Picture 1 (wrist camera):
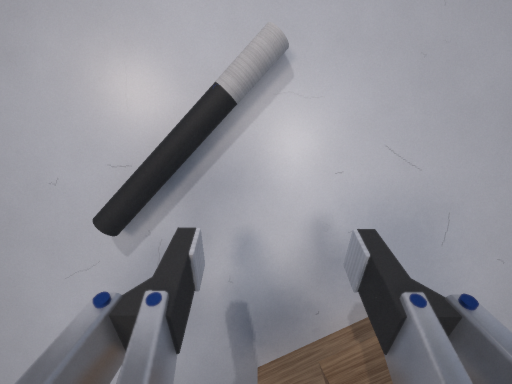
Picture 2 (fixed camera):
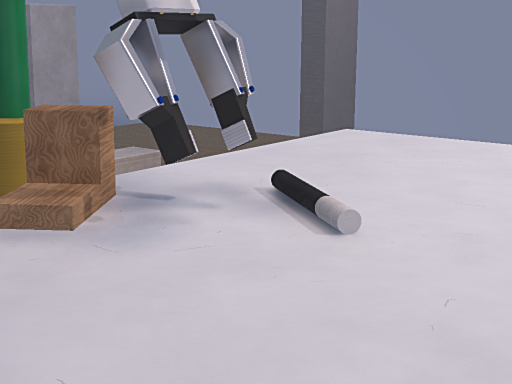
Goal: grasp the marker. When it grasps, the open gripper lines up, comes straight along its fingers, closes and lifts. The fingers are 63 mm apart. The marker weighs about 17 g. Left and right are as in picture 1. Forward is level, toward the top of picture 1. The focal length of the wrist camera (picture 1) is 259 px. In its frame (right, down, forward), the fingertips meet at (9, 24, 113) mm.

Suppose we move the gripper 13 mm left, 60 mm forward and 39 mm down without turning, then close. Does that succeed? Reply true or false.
false

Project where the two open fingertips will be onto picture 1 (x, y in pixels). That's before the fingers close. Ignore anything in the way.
(191, 118) and (304, 120)
